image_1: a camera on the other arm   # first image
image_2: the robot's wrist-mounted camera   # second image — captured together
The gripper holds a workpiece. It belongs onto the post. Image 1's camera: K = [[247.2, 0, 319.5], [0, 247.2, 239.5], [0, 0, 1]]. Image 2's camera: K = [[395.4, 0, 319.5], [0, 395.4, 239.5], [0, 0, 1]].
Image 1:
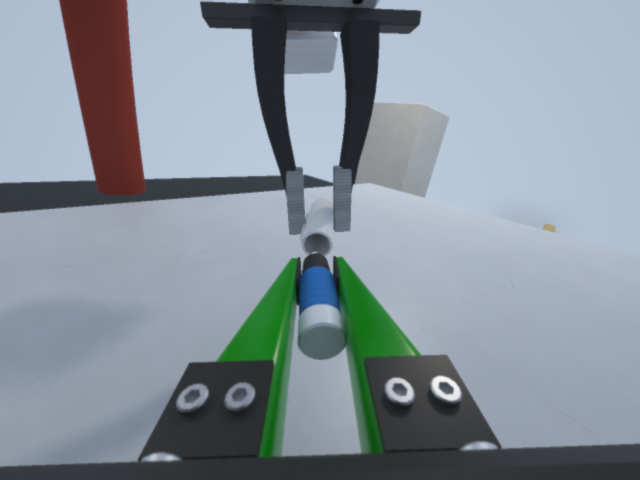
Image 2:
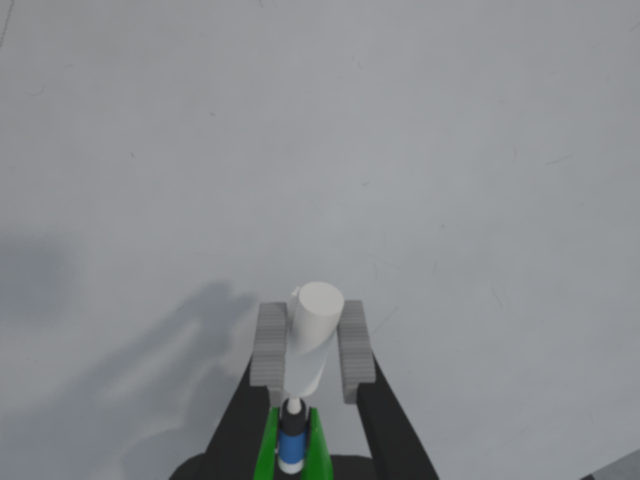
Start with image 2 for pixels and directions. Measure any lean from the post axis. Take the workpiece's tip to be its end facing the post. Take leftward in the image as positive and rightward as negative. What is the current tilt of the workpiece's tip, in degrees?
7°
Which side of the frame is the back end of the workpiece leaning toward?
Right
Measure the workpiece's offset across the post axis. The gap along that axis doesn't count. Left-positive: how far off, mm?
-1.6 mm
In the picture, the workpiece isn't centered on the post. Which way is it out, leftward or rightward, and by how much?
Rightward, 1.6 mm
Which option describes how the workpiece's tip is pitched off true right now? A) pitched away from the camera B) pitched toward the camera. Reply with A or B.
A
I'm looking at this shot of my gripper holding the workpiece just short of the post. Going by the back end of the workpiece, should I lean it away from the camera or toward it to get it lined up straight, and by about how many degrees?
Away from the camera, 4°
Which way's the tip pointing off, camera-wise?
Away from the camera.
